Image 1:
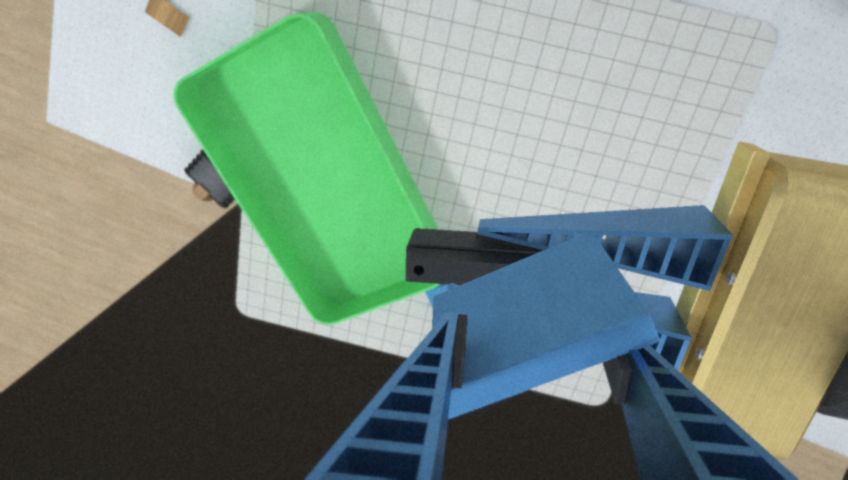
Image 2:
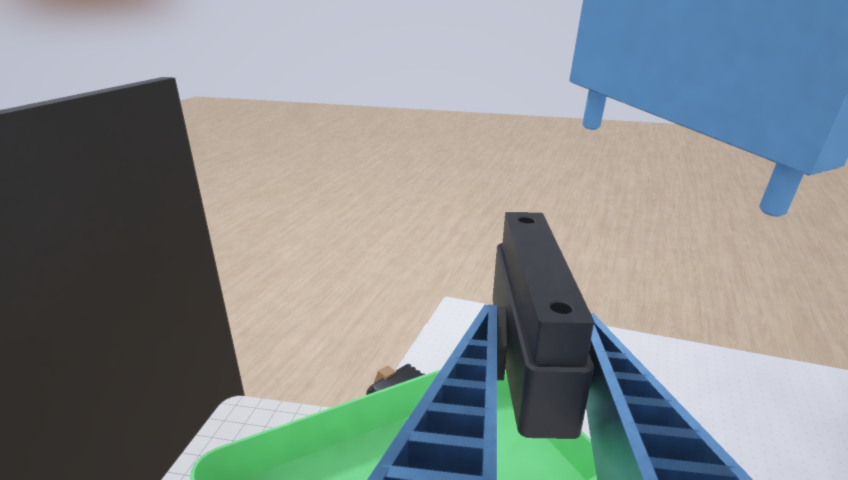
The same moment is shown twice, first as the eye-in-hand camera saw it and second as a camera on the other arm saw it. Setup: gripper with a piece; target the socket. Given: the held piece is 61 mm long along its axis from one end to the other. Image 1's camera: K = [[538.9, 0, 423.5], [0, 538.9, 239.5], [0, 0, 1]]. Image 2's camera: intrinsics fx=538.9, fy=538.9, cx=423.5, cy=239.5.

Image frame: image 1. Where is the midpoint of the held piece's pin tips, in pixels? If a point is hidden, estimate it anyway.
[511, 263]
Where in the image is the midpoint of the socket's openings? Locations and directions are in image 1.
[472, 274]
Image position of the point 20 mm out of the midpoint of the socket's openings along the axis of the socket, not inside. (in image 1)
[470, 298]
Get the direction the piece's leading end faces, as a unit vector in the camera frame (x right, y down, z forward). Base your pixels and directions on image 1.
[0.04, -0.37, 0.93]
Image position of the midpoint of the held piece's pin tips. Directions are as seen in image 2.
[666, 163]
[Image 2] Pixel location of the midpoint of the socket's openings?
[541, 256]
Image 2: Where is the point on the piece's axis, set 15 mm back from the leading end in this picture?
[689, 85]
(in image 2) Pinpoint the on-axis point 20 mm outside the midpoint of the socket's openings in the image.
[551, 177]
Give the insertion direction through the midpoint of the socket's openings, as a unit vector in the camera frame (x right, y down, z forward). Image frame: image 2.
[-0.02, 0.90, 0.44]
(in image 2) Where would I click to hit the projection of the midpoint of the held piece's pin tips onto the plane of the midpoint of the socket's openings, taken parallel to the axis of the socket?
[639, 286]
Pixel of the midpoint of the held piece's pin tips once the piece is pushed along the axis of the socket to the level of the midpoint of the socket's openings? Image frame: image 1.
[509, 232]
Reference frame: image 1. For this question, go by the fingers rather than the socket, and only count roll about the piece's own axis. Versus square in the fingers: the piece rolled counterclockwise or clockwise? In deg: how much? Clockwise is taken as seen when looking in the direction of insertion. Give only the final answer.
27 degrees counterclockwise
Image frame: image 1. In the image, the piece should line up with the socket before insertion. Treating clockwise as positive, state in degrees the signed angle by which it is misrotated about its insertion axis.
-27°
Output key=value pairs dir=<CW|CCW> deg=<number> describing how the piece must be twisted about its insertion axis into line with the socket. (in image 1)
dir=CW deg=27
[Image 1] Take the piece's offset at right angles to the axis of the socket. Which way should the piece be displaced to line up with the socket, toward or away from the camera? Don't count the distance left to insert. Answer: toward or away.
away
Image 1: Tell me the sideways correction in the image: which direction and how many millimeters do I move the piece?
Left, 14 mm
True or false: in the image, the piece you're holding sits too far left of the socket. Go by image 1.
False
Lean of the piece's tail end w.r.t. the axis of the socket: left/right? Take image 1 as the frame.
Right
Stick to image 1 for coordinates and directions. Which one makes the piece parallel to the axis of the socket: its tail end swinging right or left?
Left
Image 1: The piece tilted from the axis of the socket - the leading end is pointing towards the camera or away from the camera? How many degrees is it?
1 degree away
